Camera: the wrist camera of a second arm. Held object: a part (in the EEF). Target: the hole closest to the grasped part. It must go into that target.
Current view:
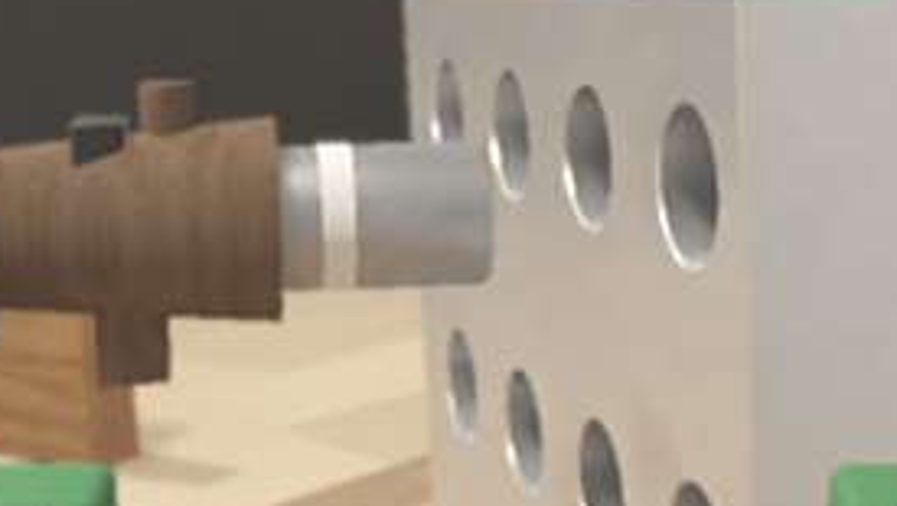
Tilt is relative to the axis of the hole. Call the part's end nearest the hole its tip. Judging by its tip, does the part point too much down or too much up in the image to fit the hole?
down
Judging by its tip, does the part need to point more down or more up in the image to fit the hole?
up
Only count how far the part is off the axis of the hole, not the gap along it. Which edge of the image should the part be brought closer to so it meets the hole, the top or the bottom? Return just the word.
top
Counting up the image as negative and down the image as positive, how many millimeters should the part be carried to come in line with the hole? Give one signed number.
-5.2 mm
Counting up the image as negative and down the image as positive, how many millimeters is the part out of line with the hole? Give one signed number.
+5.2 mm
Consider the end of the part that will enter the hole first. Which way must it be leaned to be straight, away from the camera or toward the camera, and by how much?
Away from the camera, 8°
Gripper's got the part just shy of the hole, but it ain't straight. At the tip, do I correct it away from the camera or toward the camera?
Away
